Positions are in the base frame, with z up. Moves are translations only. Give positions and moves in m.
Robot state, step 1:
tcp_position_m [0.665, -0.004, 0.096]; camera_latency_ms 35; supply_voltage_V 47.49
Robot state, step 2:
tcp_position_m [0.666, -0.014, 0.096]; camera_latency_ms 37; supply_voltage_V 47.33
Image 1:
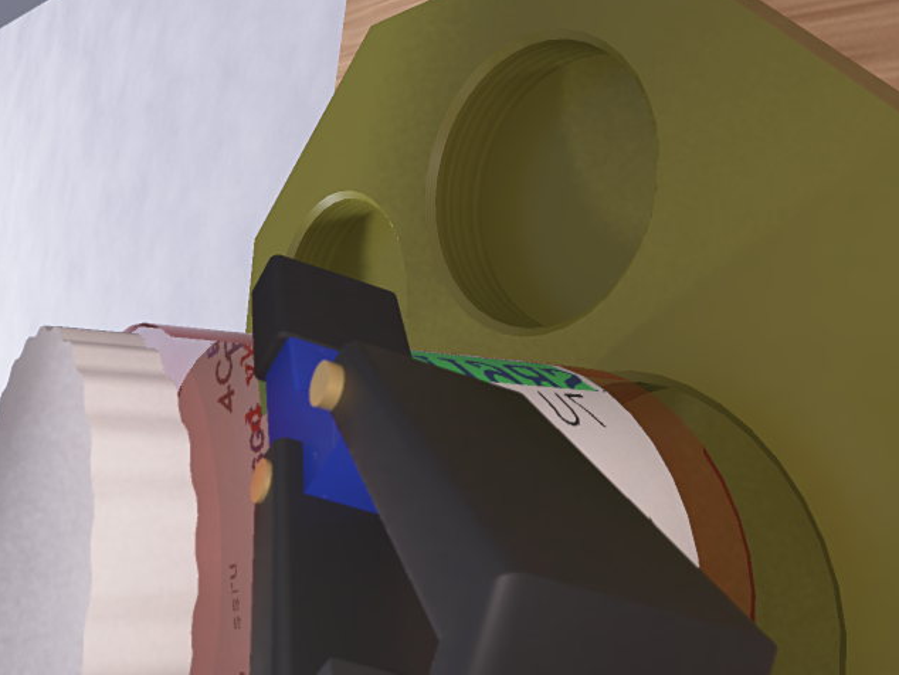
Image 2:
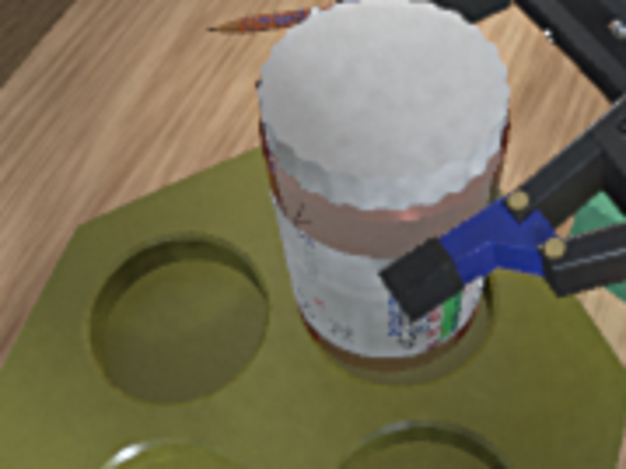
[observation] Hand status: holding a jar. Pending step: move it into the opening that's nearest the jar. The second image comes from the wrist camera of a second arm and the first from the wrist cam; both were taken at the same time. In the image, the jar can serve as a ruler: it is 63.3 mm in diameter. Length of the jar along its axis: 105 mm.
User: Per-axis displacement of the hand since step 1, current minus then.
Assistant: [0.001, -0.010, 0.000]

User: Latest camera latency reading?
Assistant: 37 ms

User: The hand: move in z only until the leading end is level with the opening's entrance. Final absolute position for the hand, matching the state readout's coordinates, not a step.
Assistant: [0.666, -0.014, 0.088]
